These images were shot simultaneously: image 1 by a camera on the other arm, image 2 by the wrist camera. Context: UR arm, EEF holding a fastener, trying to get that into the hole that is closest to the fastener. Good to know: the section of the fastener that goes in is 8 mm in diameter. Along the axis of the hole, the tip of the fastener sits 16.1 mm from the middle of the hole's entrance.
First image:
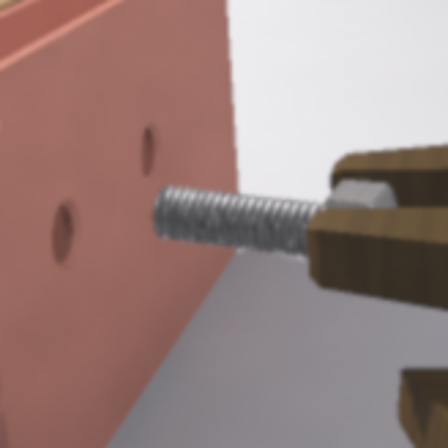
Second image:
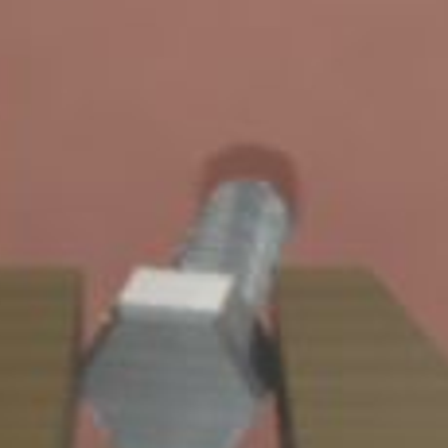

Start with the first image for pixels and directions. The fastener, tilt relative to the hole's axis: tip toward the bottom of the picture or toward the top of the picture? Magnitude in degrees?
up, 4.1 deg

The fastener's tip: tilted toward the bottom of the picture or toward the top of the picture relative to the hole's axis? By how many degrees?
up, 4.1 deg

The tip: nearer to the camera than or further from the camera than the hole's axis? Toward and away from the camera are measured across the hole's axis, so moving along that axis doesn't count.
nearer

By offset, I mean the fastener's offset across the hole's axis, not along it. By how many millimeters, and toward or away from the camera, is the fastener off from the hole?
1.9 mm toward the camera.

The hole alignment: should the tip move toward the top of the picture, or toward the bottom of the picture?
down

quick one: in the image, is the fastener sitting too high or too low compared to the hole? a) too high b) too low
a

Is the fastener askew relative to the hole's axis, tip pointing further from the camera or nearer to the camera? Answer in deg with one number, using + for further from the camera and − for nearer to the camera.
+8.9
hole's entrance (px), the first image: (67, 234)
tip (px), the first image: (164, 211)
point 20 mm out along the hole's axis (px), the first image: (192, 241)
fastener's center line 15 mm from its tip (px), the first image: (259, 223)
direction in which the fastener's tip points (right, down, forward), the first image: [-0.83, -0.10, 0.55]
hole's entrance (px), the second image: (248, 197)
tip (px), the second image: (247, 217)
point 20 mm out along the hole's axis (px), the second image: (247, 283)
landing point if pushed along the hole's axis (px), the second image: (247, 152)
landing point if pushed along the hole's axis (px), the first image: (63, 207)

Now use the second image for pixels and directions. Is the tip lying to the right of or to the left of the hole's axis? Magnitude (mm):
left, 0.1 mm

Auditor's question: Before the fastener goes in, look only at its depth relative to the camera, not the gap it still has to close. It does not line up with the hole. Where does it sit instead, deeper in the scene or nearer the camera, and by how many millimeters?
Nearer the camera, 4.5 mm
